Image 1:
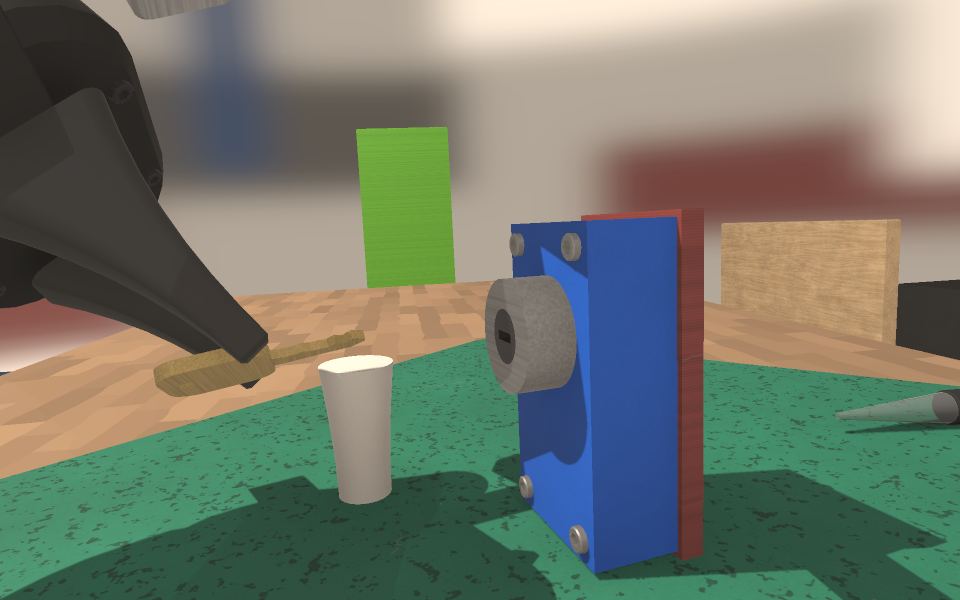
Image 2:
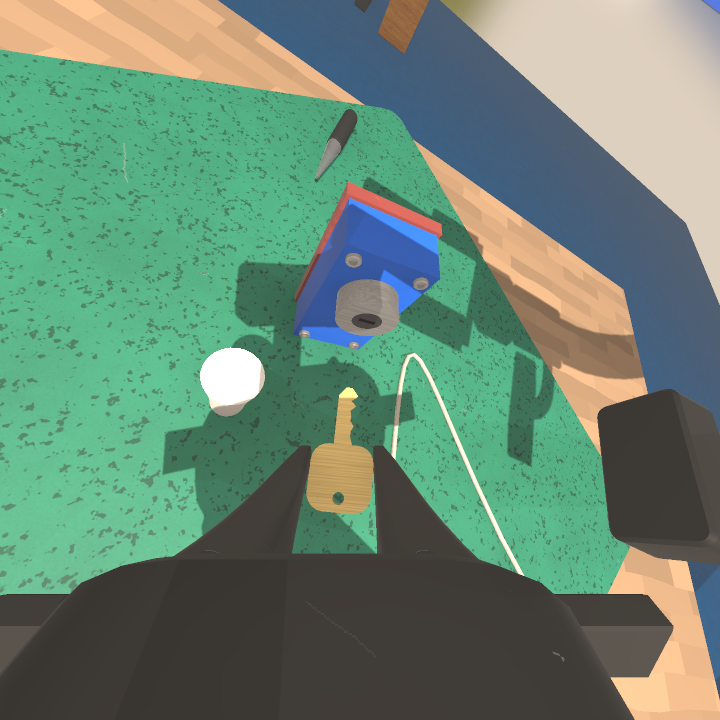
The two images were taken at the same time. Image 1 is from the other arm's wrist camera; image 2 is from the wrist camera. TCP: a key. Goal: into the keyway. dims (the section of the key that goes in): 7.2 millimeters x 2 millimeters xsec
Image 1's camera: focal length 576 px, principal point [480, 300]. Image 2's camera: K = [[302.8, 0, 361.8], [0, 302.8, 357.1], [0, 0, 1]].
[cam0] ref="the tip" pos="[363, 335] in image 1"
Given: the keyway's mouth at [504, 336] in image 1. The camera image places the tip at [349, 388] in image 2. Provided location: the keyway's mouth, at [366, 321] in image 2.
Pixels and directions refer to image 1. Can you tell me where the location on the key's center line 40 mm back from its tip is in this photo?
[174, 381]
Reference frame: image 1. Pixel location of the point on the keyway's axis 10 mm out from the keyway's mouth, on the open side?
[464, 341]
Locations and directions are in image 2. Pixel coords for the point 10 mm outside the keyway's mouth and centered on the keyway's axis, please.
[366, 342]
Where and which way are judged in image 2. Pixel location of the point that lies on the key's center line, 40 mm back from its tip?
[337, 504]
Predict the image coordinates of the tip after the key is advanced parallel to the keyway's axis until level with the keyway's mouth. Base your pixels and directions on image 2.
[353, 314]
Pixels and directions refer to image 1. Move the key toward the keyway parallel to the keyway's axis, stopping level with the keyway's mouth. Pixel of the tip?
[493, 321]
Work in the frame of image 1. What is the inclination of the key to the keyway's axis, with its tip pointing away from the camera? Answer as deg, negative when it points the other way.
-1
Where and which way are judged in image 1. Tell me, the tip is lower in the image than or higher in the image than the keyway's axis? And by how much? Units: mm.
higher, 3.8 mm
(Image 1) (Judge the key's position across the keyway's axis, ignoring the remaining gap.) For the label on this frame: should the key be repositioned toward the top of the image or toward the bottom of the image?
Bottom
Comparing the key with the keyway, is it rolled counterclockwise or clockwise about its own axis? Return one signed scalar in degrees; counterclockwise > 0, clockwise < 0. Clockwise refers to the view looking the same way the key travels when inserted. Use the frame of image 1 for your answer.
+25
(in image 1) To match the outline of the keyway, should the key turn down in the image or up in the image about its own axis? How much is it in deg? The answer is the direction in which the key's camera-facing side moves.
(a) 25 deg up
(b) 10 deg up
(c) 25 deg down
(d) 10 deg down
c
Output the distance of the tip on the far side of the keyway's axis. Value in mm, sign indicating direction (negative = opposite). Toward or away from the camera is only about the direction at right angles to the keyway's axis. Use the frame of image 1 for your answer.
+6.6
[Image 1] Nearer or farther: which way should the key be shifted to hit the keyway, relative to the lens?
Nearer
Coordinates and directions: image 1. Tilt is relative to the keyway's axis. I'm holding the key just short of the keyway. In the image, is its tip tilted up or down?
Up
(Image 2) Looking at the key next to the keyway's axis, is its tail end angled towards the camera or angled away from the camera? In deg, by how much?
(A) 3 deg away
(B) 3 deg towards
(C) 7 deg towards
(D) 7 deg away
D
